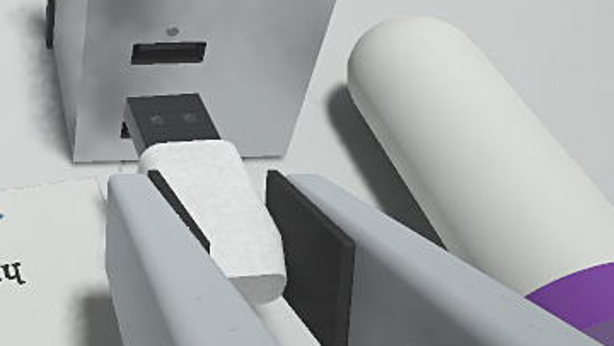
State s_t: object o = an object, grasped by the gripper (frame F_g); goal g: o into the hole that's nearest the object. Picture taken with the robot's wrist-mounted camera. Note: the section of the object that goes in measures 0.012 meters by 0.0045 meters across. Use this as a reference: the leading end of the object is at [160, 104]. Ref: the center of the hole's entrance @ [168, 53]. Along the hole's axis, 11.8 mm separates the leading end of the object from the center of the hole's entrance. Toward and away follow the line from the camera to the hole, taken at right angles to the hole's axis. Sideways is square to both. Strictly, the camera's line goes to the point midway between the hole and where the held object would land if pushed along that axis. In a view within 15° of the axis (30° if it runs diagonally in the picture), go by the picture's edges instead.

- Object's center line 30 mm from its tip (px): [229, 260]
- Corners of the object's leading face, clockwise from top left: [126, 96], [198, 91], [193, 111], [122, 116]
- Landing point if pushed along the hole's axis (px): [145, 54]
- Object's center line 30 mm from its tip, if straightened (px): [208, 267]

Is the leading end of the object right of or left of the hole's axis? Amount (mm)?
Left, 3.7 mm

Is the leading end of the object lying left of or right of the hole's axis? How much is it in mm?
Left, 3.7 mm

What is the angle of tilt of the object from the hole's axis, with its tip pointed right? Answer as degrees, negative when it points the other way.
-5.5
